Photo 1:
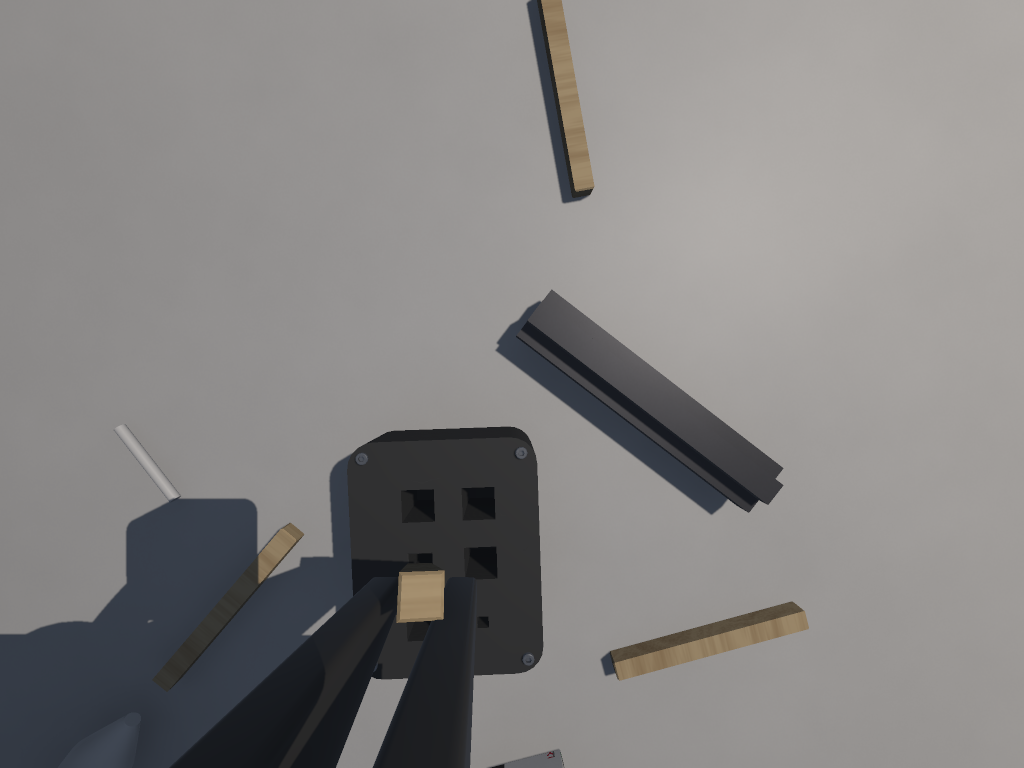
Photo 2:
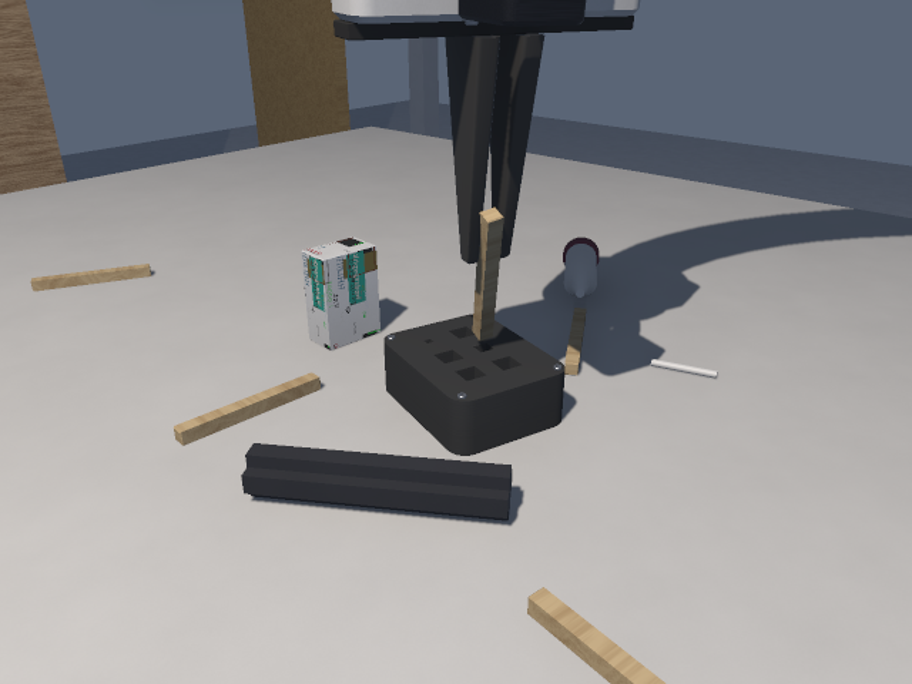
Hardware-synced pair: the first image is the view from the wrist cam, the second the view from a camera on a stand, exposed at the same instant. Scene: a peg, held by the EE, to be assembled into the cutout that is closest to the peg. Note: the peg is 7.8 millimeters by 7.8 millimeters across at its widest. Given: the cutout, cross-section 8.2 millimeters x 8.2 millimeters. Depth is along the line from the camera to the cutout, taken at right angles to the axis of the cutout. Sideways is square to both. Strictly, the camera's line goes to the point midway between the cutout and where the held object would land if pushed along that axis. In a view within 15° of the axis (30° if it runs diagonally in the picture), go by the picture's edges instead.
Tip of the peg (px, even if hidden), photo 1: (418, 575)
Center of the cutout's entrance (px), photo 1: (420, 565)
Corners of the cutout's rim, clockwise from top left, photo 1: (408, 554), (431, 553), (432, 576), (409, 577)
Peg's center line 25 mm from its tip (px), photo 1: (419, 579)
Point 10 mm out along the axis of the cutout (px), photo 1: (414, 578)
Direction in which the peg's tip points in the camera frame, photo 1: [-0.19, 0.34, 0.92]
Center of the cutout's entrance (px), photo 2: (483, 347)
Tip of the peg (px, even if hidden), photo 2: (482, 334)
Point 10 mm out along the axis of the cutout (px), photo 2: (484, 329)
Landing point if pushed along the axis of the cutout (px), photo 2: (482, 347)
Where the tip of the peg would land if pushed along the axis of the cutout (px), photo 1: (423, 565)
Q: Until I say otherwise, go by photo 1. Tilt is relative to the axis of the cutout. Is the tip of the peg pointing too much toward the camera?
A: No
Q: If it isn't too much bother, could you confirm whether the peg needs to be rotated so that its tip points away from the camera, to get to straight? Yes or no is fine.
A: No
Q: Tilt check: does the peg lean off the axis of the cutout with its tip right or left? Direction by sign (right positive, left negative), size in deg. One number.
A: -1
